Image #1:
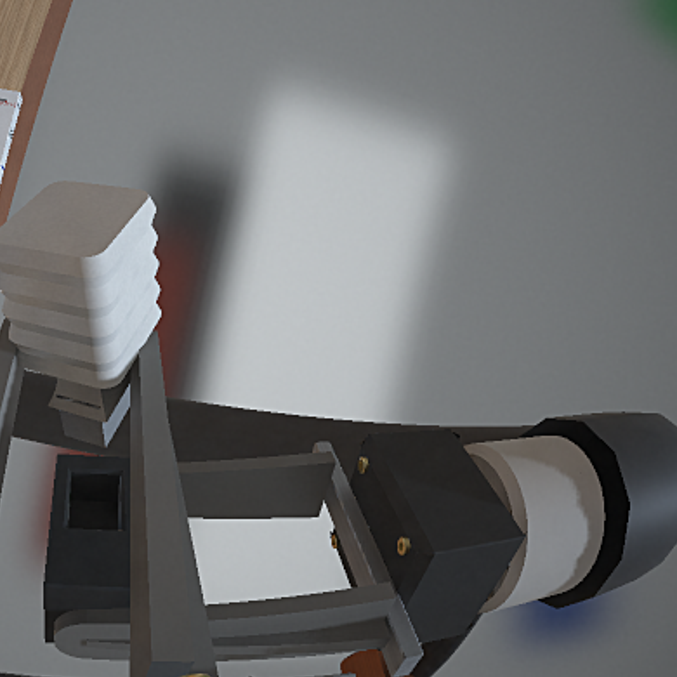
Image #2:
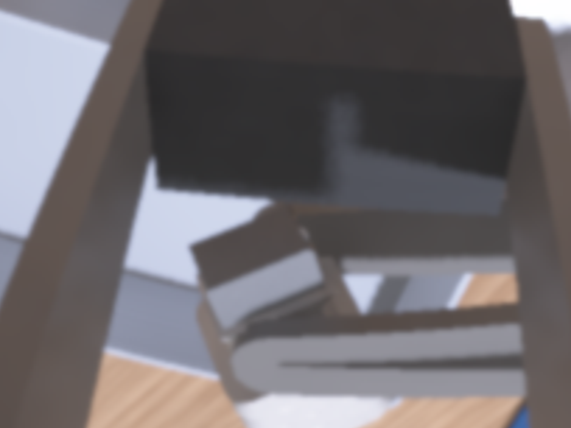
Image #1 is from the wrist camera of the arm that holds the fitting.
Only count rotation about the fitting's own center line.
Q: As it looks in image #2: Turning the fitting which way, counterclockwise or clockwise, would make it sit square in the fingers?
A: Clockwise

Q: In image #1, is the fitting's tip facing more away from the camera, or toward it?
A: Away

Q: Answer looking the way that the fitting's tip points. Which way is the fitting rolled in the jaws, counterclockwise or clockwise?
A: Clockwise

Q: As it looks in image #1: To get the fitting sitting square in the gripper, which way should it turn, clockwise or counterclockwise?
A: Counterclockwise

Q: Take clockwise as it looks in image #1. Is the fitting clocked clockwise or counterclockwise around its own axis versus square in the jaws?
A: Clockwise
